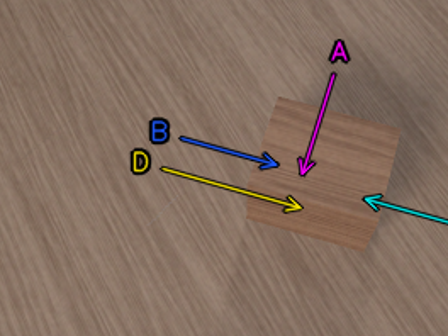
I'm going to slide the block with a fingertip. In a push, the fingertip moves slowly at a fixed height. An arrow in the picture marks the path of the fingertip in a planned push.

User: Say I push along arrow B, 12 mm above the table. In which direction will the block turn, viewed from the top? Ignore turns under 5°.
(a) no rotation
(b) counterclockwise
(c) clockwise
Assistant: a
